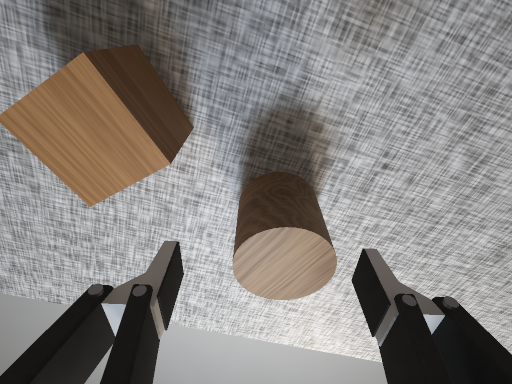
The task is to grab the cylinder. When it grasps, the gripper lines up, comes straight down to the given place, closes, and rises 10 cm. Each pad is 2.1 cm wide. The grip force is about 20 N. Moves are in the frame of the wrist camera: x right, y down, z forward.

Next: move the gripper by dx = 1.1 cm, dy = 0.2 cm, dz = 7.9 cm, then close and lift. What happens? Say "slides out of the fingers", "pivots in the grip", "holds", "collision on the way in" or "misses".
holds
